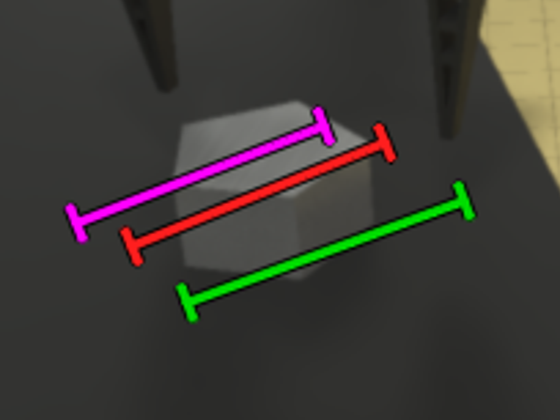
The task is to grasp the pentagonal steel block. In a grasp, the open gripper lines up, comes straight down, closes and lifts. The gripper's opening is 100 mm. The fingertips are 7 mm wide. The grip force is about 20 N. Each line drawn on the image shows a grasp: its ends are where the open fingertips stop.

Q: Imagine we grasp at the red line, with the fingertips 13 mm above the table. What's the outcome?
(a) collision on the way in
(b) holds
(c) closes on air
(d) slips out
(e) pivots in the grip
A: b
